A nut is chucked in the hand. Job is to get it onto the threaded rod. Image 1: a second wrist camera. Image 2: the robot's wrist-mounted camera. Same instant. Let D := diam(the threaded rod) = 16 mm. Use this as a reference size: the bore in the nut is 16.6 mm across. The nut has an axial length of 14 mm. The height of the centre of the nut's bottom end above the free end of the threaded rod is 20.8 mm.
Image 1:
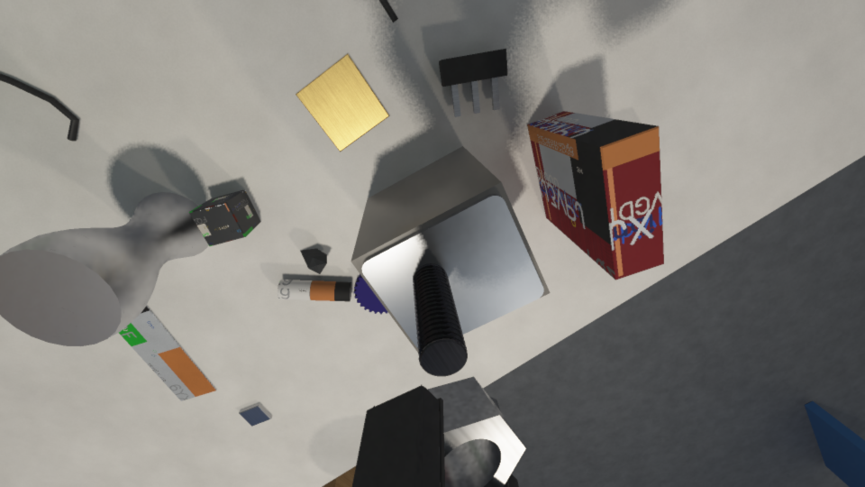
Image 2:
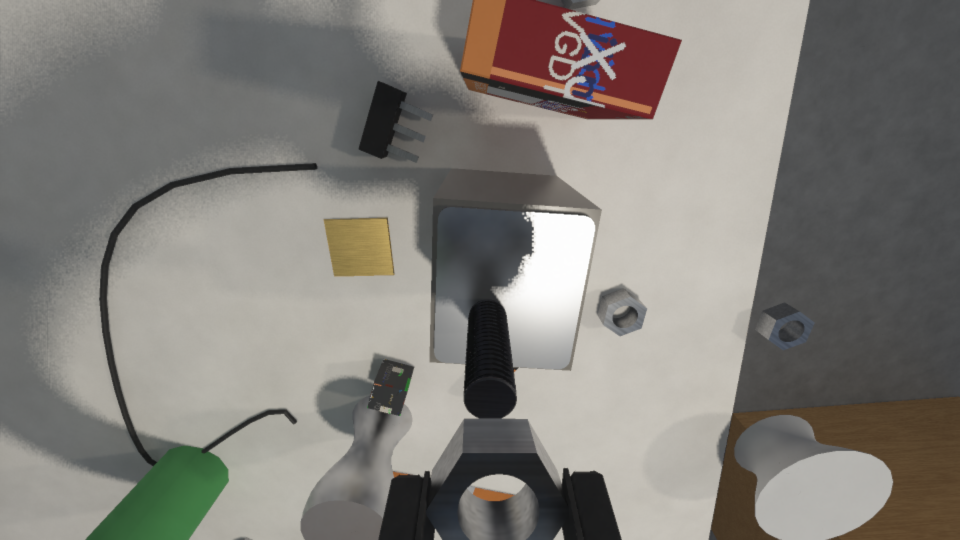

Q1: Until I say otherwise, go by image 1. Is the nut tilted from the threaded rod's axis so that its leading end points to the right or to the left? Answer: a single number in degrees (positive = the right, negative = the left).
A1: -14

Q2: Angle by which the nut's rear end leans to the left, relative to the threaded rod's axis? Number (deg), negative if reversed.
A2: -14

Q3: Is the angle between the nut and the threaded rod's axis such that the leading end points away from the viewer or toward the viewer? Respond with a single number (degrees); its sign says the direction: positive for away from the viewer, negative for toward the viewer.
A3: 5

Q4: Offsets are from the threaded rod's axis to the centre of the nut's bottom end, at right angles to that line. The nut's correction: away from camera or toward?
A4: Toward the camera.

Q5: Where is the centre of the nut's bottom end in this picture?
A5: (447, 422)

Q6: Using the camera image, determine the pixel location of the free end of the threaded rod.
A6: (443, 359)

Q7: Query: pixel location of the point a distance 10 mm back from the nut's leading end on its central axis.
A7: (462, 455)

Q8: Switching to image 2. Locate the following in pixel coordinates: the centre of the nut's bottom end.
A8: (494, 469)

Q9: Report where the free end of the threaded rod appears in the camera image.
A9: (490, 400)

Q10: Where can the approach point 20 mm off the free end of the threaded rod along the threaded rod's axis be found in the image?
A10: (492, 459)

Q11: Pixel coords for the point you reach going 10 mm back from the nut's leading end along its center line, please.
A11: (497, 499)

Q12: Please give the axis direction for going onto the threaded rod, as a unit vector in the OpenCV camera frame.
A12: [0.00, -0.37, 0.93]

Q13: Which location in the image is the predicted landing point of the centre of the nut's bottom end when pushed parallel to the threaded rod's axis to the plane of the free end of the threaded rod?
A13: (492, 406)

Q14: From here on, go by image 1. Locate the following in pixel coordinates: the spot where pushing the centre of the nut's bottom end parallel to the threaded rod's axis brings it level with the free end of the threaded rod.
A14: (438, 364)

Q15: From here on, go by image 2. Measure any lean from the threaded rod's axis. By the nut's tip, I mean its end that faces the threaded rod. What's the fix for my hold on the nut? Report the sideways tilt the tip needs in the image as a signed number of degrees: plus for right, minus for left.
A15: 2°

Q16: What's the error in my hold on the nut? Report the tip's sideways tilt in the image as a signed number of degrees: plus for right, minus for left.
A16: -2°

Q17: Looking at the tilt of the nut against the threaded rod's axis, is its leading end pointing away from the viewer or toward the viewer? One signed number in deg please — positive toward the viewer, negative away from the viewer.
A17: -15

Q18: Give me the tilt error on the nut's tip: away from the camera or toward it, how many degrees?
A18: Away from the camera, 15°
